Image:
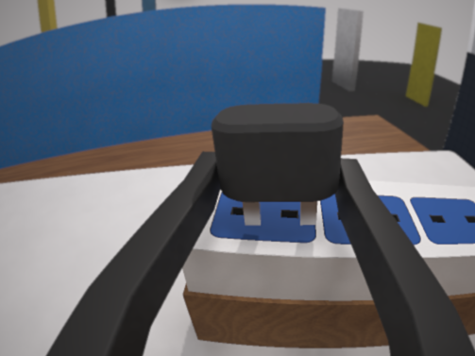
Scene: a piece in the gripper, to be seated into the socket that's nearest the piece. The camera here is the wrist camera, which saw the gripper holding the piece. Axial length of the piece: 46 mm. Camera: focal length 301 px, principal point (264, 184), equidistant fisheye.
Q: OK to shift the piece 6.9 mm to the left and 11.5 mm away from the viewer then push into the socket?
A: No. Swing the piece's upper end 4° to the right, pivoting on its tip. Then make that move, and slide it straight in.
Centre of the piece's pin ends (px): (280, 222)
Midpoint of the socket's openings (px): (264, 212)
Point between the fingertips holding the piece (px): (279, 169)
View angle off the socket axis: 50°
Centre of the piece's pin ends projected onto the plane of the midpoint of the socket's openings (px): (280, 230)
